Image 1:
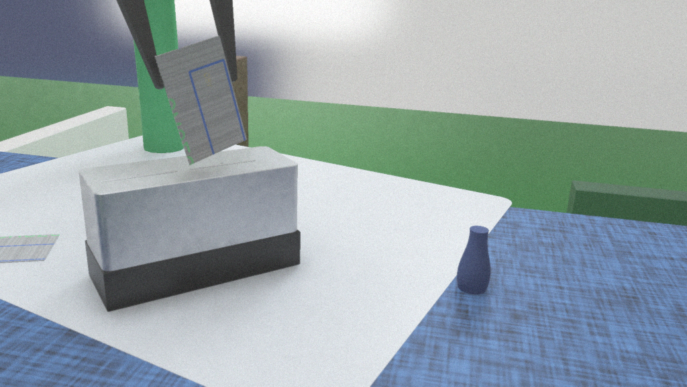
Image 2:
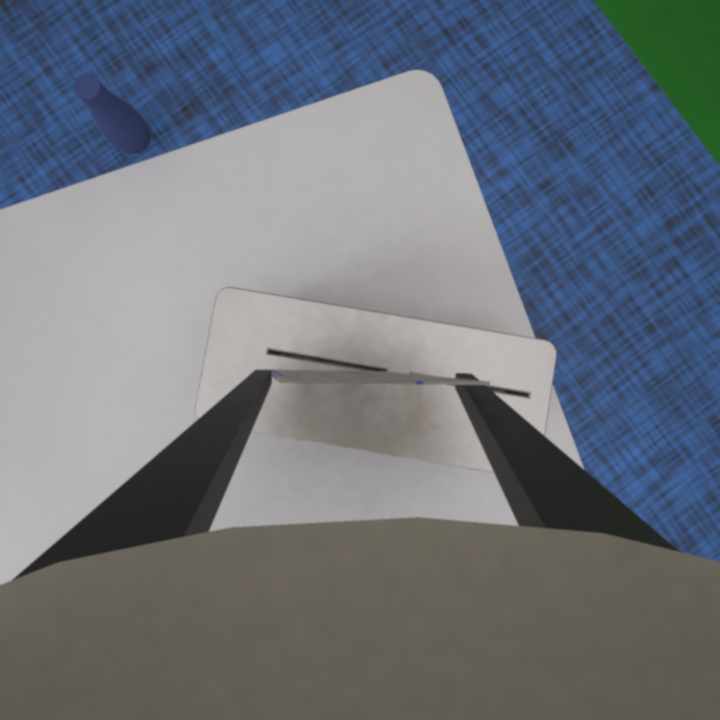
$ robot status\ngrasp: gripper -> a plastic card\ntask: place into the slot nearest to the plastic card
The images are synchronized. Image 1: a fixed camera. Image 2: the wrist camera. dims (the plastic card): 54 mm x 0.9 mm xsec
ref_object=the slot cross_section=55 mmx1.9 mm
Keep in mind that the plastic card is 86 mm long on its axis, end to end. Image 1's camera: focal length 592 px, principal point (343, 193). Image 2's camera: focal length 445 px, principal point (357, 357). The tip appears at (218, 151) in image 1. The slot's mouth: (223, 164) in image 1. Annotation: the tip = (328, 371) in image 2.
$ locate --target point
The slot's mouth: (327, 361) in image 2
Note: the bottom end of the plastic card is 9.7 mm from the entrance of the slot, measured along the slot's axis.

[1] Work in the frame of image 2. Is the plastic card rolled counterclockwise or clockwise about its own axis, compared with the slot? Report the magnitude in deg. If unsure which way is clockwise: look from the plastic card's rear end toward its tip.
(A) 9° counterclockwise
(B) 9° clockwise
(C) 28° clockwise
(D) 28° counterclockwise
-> A

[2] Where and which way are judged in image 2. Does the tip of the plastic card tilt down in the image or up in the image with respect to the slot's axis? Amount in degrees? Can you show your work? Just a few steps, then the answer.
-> Tip at (328, 371)
50 mm back along its center line: (356, 376)
If it were straight, that would be at (319, 369)
The difference has a component of 7.1 px down in the image
At about 3.1 px/mm, that's 7.1 / 3.1 = 2.3 mm
Its rear end leans asin(2.3 / 50) = 3° that way, so its tip points up in the image
Final answer: up, 3°

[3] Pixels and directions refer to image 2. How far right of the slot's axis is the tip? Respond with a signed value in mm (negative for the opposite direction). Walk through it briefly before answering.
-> Tip at (328, 371), slot at (327, 361)
Gap along the axis ≈ 9.7 mm
Pushed straight in, it lands at (330, 371)
Its miss has a component of 2.6 px right
Scale that way ≈ 2.2 px/mm
Offset = 2.6 / 2.2 = 1.2 mm
Final answer: +1.2

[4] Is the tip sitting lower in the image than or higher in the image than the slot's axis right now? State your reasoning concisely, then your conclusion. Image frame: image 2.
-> Tip at (328, 371), slot at (327, 361)
Gap along the axis ≈ 9.7 mm
Pushed straight in, it lands at (330, 371)
Its miss has a component of 10.6 px down in the image
Scale that way ≈ 2.2 px/mm
Offset = 10.6 / 2.2 = 4.8 mm
Final answer: lower

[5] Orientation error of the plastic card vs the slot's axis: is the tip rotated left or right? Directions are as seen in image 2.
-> left

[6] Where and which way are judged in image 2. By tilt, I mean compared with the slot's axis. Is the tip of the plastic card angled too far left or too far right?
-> Too far left
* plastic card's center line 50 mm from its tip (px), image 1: (201, 92)
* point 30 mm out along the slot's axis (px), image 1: (222, 128)
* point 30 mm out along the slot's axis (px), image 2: (322, 358)
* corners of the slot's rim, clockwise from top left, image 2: (269, 349), (386, 369), (385, 373), (268, 353)
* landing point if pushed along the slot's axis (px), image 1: (219, 163)
